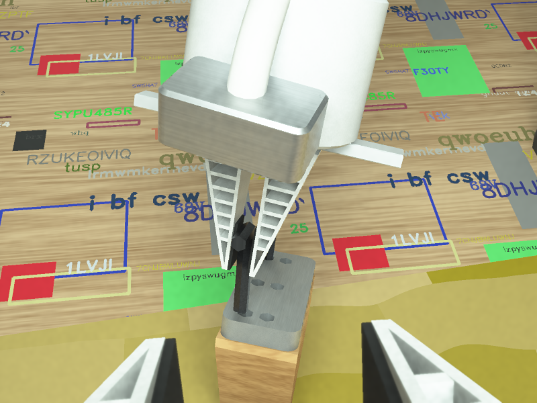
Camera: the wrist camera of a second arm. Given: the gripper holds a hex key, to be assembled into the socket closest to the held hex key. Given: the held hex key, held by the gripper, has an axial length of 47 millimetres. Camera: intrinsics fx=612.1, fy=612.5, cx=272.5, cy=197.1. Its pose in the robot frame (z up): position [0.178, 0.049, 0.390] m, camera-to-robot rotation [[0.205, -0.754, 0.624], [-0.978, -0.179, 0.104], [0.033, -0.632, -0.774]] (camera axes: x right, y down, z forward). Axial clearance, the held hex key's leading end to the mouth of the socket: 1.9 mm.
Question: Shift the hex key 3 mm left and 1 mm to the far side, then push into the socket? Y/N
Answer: No. That move goes the wrong way. Tilt the hex key's tail end 3° right, pivoting on its tip. Turn it 3° counterclockwise, as seen from its tail end. Shift the hex key 3 mm right and 1 mm to the far side. Then slide it straight in.
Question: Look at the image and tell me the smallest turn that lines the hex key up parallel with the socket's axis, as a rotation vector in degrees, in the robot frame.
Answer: [2, 0, -1]
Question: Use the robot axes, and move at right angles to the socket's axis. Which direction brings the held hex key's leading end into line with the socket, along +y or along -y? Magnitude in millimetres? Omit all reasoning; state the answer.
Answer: 2 mm -y
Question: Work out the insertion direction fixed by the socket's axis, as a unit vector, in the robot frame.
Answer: [-0.51, 0.00, -0.86]
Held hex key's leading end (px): (240, 310)
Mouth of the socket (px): (245, 312)
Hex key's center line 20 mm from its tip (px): (243, 275)
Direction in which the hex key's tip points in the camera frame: [-0.09, 0.94, 0.34]
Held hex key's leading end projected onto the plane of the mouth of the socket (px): (240, 313)
